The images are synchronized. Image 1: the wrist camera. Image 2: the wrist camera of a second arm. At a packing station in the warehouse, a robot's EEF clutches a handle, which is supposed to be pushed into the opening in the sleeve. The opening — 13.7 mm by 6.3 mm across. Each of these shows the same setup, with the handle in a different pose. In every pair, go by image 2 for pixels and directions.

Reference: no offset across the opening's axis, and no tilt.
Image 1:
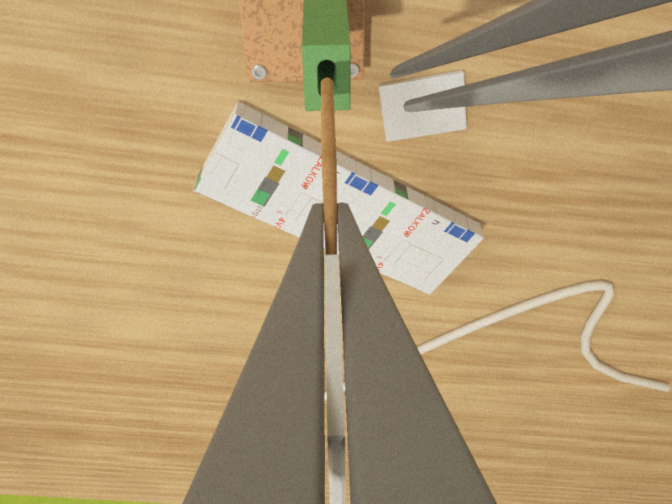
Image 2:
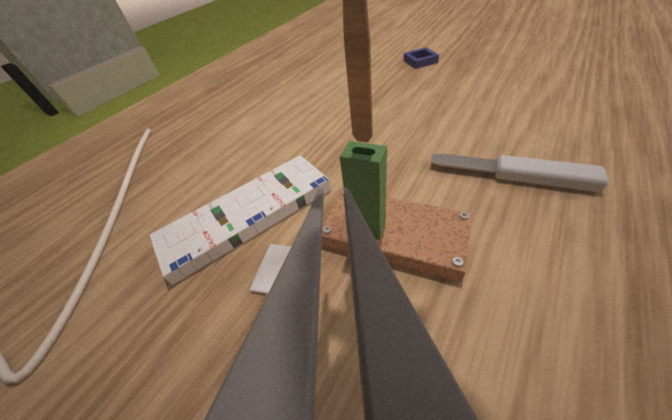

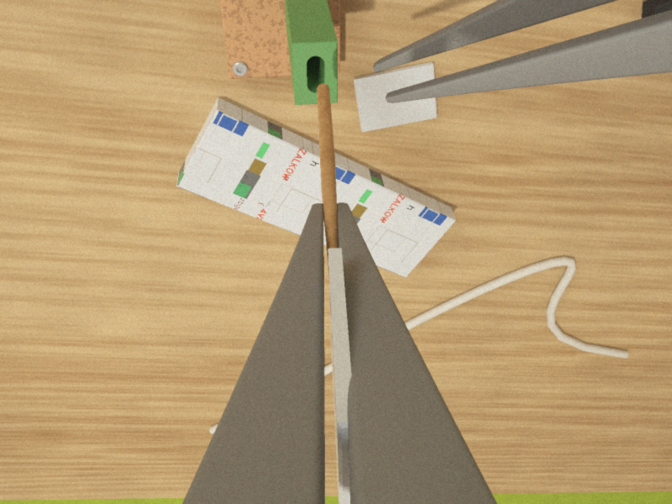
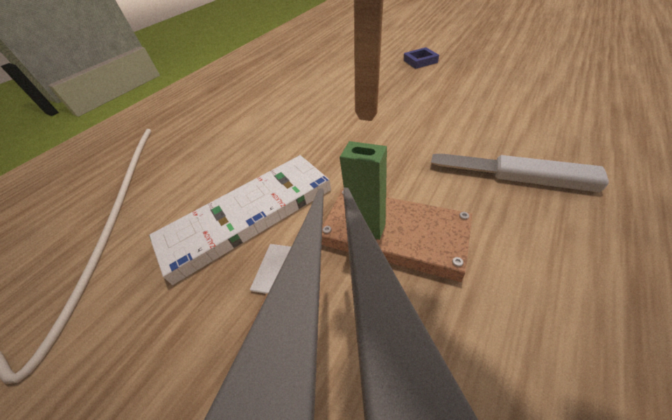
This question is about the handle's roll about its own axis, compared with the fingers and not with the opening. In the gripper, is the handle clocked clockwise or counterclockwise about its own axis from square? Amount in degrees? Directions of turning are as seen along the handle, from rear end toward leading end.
0 deg
